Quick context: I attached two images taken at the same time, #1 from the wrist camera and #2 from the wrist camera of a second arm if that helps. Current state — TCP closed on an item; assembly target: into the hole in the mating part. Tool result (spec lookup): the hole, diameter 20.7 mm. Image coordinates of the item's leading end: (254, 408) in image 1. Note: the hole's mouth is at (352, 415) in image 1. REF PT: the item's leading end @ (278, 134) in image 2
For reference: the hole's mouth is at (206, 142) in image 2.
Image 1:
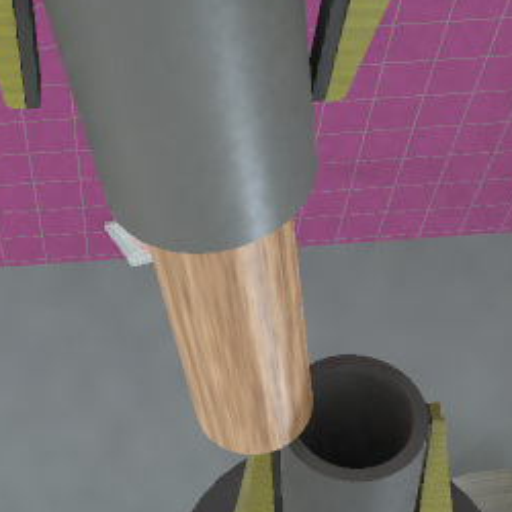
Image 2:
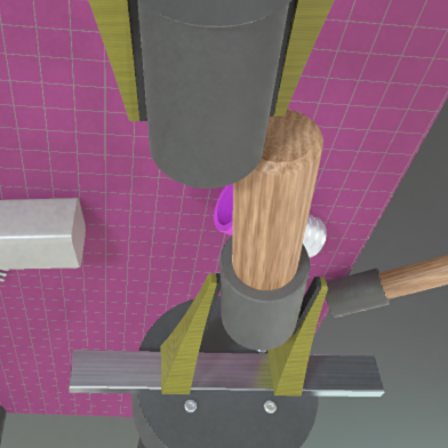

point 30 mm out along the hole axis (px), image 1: (359, 312)
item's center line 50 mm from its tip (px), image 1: (218, 223)
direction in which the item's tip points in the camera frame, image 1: [0.19, 0.63, 0.75]
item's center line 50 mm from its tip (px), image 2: (266, 244)
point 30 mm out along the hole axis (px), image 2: (202, 215)
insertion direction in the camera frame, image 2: [-0.02, -0.57, -0.82]
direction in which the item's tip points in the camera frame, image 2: [-0.08, -0.57, -0.81]
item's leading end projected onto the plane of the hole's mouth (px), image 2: (279, 131)
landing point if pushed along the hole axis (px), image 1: (254, 411)
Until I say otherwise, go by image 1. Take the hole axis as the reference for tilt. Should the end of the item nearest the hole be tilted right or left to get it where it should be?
left
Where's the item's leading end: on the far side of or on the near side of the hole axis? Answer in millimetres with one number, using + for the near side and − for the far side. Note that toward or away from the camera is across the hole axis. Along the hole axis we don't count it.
-0.4
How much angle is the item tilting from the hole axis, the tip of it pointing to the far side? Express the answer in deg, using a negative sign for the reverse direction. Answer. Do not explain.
+0.8
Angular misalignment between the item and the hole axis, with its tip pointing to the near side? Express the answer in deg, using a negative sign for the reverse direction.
-0.8
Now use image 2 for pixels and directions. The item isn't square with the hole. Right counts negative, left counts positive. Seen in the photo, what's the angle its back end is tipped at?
-3.5°
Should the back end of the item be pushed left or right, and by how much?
Left, 3.5°
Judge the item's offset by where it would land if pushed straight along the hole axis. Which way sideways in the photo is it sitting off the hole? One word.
right
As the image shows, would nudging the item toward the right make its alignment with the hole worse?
Yes
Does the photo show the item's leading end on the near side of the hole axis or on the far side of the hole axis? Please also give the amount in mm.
far side, 5.7 mm
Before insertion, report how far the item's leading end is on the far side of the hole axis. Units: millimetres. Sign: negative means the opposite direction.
+5.7
